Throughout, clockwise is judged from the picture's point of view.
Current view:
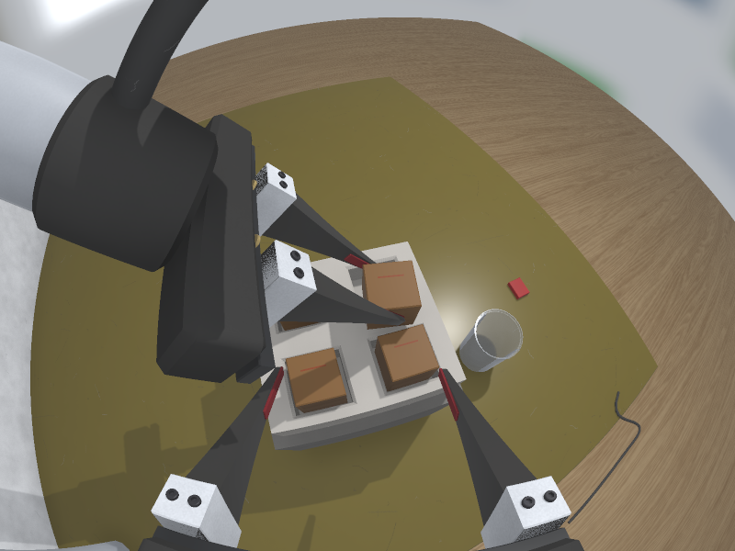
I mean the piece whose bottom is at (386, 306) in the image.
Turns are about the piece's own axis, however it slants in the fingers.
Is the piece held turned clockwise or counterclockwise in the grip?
clockwise
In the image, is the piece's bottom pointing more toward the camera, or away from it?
away
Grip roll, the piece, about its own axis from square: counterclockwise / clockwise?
clockwise
